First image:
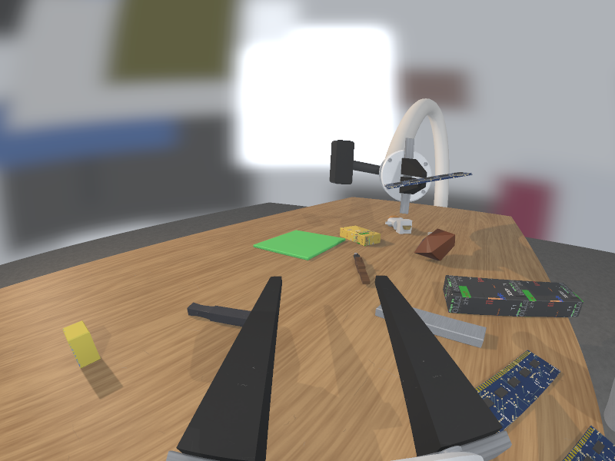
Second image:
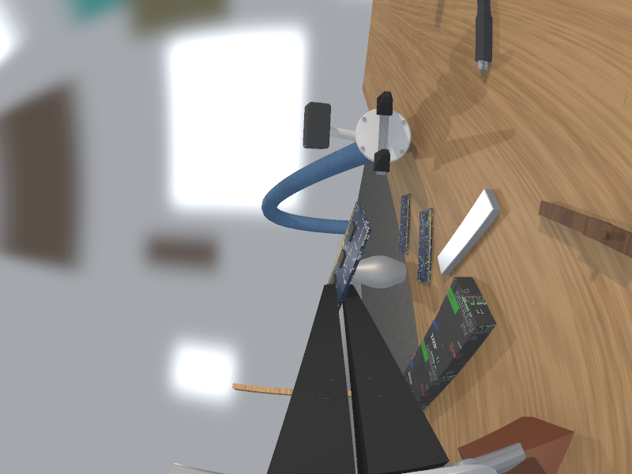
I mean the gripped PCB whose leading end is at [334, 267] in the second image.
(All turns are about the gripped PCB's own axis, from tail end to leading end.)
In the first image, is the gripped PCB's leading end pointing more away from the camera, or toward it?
Toward
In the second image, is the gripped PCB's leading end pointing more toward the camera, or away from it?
Away
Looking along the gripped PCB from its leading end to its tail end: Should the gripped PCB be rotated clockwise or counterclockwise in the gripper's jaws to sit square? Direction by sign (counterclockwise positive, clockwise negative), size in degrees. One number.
-15
